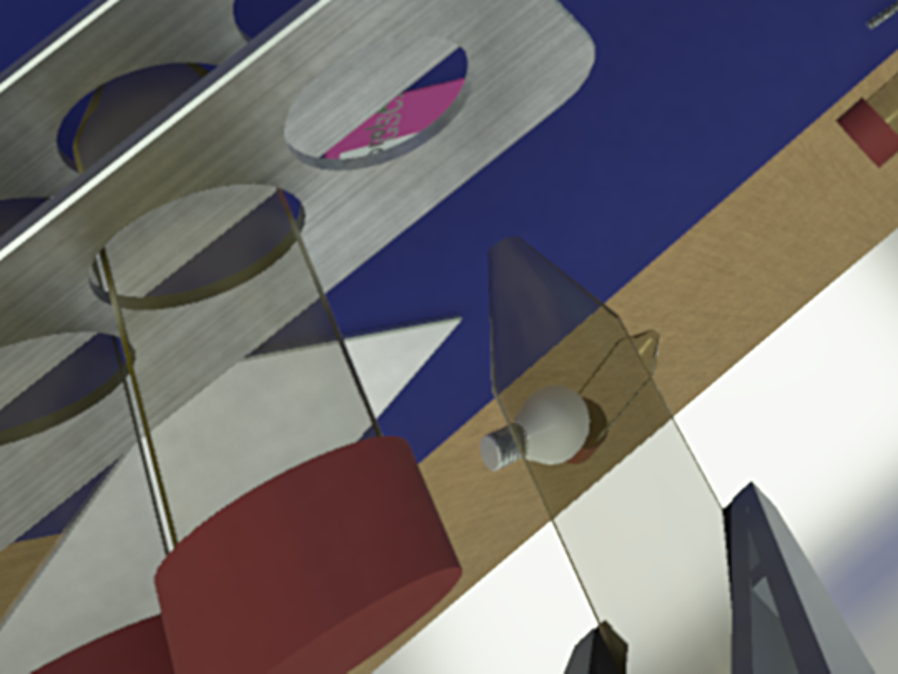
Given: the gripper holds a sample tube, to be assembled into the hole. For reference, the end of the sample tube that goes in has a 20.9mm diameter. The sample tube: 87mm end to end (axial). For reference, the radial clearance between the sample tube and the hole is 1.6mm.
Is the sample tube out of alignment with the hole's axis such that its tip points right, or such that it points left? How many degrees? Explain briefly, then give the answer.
Tip at (503, 244)
50 mm back along its center line: (664, 567)
If it were straight, that would be at (678, 557)
The difference has a component of 17.3 px left
At about 8.14 px/mm, that's 17.3 / 8.14 = 2.1 mm
Its back end leans asin(2.1 / 50) = 2° that way, so its tip points right
Answer: right, 2°
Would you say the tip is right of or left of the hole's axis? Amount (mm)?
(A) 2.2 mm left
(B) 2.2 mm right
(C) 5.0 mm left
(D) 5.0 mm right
D
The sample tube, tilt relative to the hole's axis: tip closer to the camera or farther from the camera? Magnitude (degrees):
closer, 7°
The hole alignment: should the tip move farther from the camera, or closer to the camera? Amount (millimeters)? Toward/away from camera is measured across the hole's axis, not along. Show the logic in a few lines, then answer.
Tip at (503, 244), hole at (385, 106)
Gap along the axis ≈ 8.5 mm
Pushed straight in, it lands at (480, 203)
Its miss has a component of 128.1 px farther from the camera
Scale that way ≈ 3.62 px/mm
Offset = 128.1 / 3.62 = 35.4 mm
Answer: closer, 35.4 mm
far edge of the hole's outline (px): (412, 151)
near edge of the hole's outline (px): (353, 52)
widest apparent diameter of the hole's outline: 202 px
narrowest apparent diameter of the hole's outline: 114 px
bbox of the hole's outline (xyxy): [284, 36, 474, 170]
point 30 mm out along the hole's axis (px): (489, 304)
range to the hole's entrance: 11.0 cm
